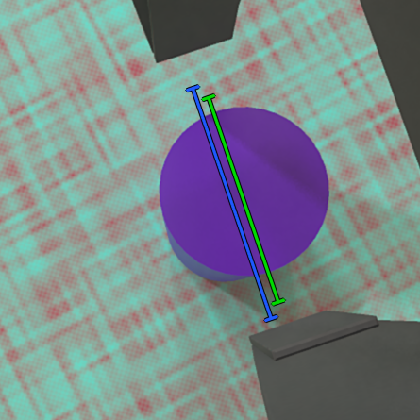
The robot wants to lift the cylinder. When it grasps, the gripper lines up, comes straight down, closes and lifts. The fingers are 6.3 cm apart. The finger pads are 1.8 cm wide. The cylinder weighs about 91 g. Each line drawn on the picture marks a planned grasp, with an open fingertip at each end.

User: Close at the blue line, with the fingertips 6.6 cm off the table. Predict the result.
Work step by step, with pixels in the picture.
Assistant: Open fingertips: (192, 88) and (271, 318)
Way in: clear.
The fingers overlap it by 0.4 cm from their tips.
Width at the pads: 4.2 cm
Once gripped, the pads press on it head-on.
Weight: about 91 g
Center of mass: (232, 210), 0.3 cm horizontally from the middle of where it's gripped
The pads can hold that.
Answer: It's held firmly, and lifts cleanly.
